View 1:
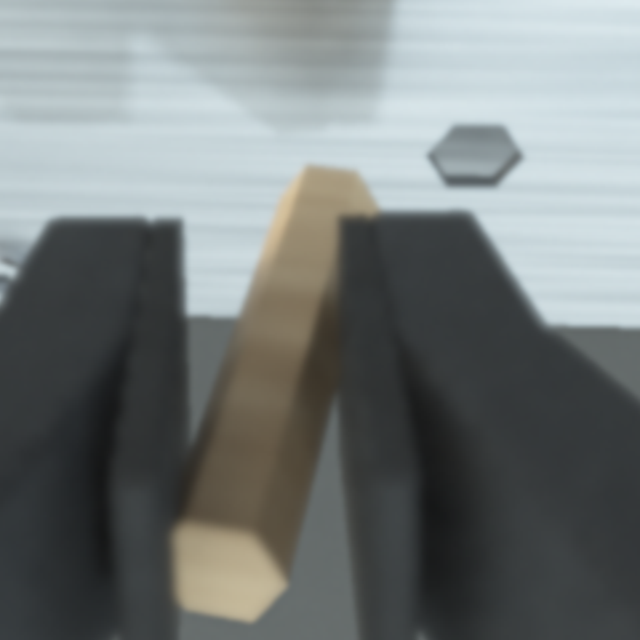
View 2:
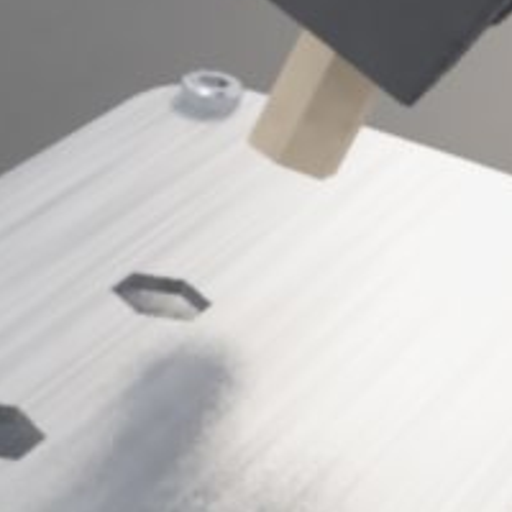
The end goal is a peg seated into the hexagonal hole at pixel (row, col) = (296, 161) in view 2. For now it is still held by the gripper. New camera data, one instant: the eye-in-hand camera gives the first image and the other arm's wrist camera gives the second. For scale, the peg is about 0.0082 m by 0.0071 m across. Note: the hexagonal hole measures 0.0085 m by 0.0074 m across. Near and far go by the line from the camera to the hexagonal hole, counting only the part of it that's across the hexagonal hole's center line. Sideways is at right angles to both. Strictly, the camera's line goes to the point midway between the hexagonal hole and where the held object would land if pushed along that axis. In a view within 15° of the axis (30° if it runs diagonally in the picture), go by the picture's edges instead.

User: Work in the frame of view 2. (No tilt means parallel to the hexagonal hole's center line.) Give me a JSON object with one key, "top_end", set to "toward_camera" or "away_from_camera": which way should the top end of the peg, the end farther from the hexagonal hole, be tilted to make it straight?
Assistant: {"top_end": "toward_camera"}

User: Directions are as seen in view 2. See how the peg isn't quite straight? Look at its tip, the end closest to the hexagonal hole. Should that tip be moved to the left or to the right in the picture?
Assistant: Right

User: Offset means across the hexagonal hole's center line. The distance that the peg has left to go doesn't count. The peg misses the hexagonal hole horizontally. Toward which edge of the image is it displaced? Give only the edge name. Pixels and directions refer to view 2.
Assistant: right

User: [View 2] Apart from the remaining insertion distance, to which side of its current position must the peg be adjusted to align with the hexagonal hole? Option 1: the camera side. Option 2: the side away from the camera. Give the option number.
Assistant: 1
